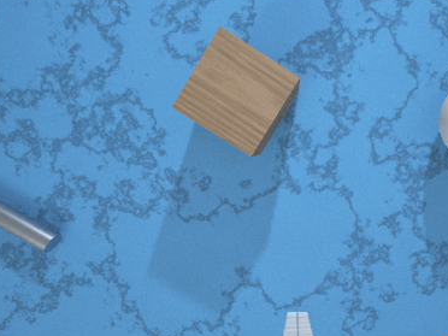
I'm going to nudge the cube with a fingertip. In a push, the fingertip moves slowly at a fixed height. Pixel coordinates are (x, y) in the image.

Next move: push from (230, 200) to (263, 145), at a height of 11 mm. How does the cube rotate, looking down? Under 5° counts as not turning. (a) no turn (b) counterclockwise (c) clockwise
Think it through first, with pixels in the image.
In the image, it goes mostly up.
The center of mass is at (242, 98). Projected to the push's height, it's at (246, 102).
The push's line passes right of the center of mass.
Pushing up, right of the center of mass, turns it counterclockwise.
Answer: b
